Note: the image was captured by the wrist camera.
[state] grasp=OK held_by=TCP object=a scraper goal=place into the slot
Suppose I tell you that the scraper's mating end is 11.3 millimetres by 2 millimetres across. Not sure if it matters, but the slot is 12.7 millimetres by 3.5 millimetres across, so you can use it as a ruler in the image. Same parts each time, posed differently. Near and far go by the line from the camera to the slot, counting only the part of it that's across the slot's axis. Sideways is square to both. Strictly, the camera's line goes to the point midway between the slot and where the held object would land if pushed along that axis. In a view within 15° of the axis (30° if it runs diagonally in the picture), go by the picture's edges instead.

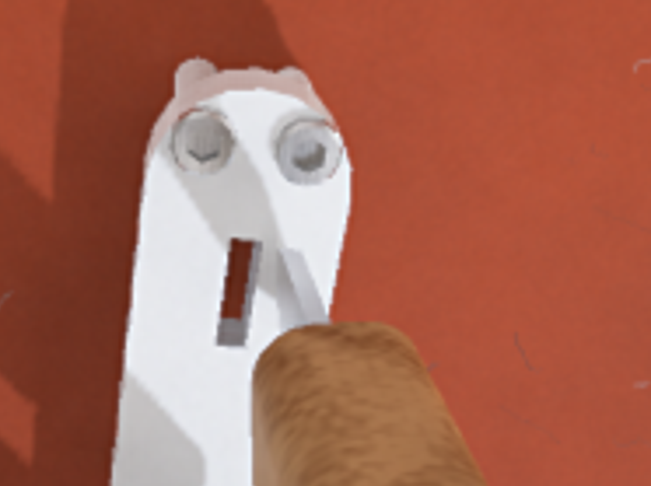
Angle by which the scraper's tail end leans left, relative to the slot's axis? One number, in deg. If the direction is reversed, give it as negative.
-2.7

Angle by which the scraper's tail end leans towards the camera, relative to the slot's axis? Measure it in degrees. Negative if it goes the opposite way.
2.8

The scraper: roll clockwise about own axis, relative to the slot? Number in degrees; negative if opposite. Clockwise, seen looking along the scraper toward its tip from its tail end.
-8.7

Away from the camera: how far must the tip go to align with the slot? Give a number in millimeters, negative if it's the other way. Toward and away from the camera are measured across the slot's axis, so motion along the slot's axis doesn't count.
1
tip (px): (281, 276)

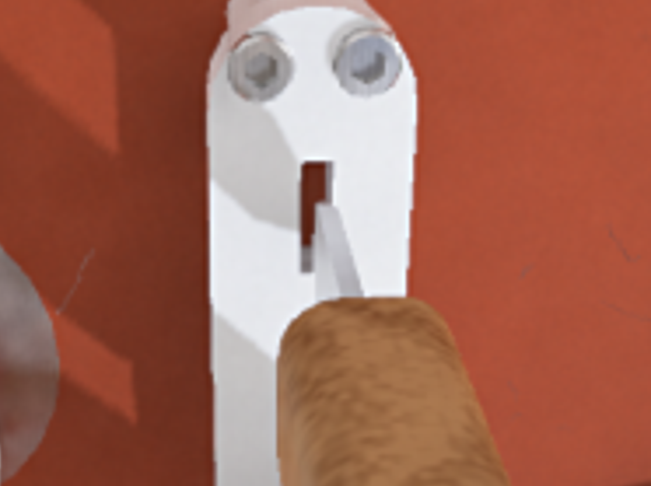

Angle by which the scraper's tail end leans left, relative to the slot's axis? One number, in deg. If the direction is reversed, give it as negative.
0.0

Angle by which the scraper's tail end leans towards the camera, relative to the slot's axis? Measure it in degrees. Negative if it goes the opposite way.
0.0

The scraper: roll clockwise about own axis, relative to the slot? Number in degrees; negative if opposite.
0.0

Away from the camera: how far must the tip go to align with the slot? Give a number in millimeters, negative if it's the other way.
0
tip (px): (319, 231)

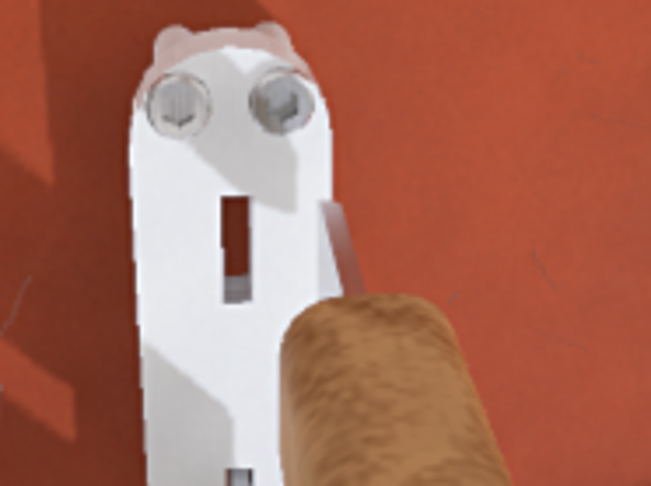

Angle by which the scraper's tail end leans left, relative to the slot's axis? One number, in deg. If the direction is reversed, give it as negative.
0.2

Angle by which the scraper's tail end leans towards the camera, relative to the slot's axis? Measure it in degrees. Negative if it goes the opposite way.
-0.3

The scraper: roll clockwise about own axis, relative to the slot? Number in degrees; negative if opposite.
0.0

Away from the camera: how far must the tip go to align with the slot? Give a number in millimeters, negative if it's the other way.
3
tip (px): (321, 227)

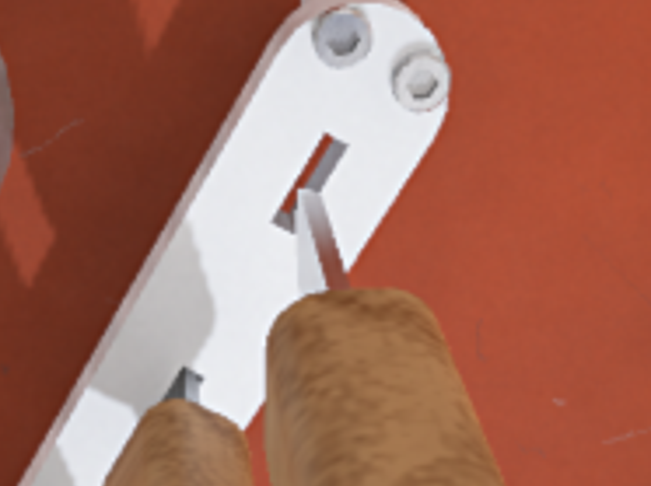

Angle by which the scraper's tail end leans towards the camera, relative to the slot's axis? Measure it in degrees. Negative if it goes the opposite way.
-2.8

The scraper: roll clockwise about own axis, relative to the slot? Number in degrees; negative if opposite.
-30.6

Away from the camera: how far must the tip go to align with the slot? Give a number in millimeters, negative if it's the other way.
5
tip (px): (301, 217)

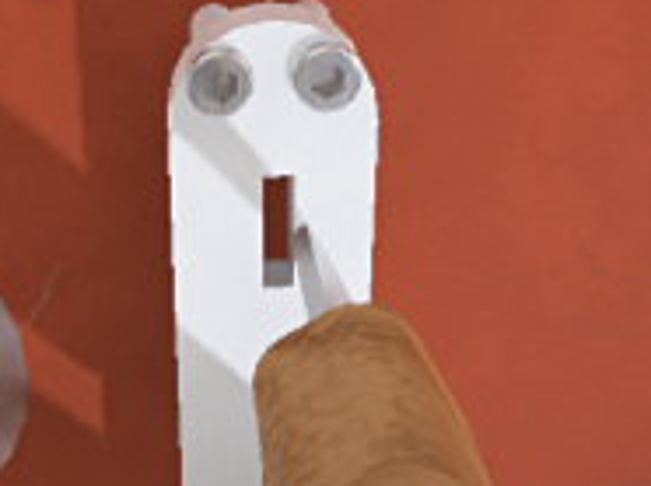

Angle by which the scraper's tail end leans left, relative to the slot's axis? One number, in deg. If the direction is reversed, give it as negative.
-0.3

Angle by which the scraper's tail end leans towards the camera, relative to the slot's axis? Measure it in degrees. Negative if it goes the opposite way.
1.1

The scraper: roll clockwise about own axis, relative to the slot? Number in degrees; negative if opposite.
-29.9

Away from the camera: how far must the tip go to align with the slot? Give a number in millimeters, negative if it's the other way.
-2
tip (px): (318, 248)

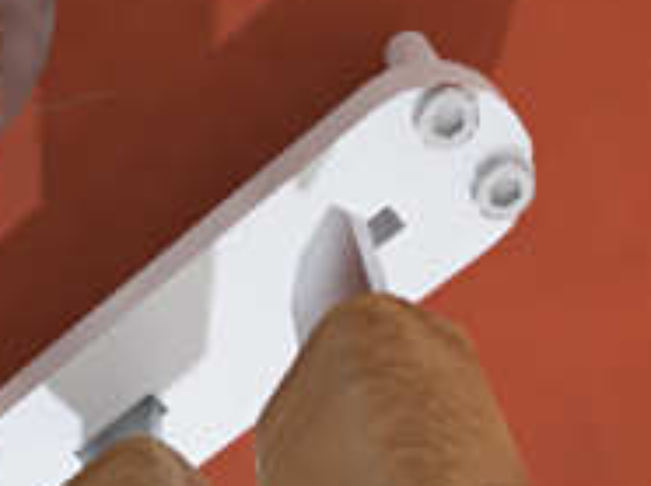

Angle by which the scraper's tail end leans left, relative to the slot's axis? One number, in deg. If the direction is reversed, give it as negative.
1.3

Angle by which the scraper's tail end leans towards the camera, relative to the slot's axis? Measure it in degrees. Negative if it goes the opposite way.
2.6

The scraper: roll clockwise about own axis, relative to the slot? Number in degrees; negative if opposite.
-20.9

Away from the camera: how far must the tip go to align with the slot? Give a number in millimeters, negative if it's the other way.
7
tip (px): (319, 231)

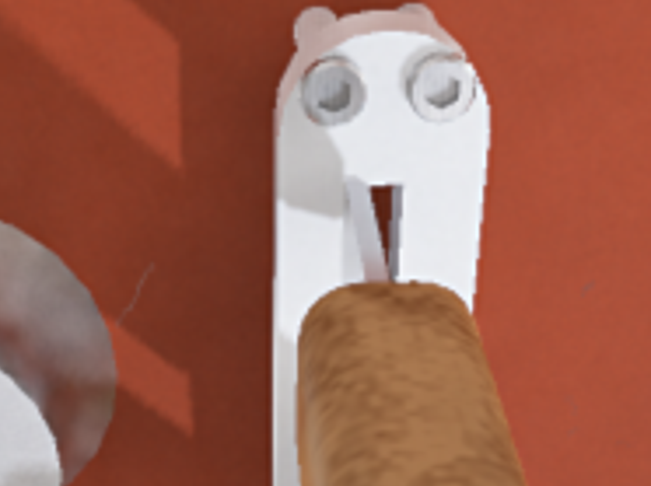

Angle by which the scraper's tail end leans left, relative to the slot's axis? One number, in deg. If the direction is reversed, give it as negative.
1.3

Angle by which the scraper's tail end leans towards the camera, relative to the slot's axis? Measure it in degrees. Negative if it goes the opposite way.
-0.9

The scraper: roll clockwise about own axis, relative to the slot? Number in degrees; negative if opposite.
0.0

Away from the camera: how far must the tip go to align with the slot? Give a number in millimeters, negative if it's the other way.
6
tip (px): (348, 203)

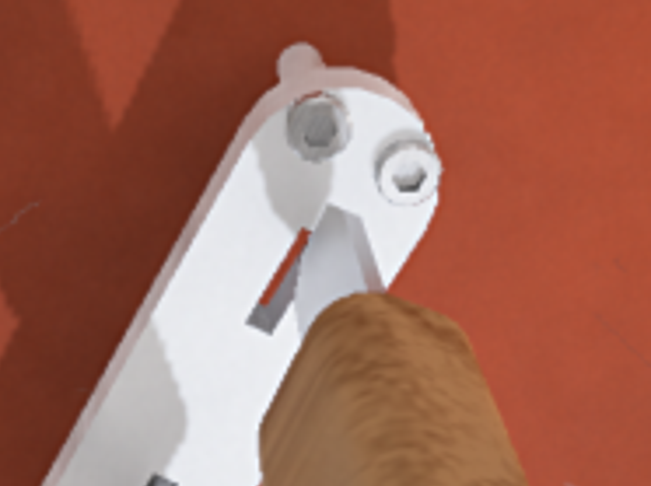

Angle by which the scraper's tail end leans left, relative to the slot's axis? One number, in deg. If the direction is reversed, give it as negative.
0.0

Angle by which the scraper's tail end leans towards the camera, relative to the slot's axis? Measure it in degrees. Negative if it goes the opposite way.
0.0

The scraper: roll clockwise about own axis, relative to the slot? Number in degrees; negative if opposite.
-5.0

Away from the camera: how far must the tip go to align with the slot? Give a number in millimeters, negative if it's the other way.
6
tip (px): (318, 231)
